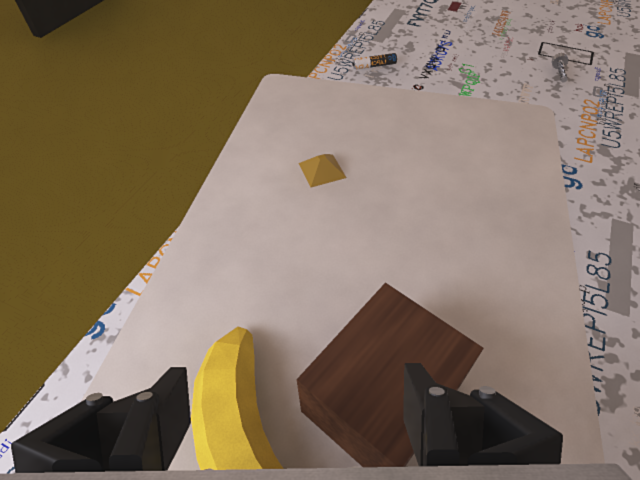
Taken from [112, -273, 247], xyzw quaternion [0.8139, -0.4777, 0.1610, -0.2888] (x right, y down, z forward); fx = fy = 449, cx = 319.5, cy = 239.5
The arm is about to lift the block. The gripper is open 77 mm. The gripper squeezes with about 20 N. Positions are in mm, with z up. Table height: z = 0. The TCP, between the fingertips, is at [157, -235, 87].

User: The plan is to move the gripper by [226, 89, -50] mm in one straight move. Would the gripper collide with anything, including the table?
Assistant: No.

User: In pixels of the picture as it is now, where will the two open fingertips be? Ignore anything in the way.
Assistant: [304, 110] and [402, 108]

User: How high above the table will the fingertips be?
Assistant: 37 mm
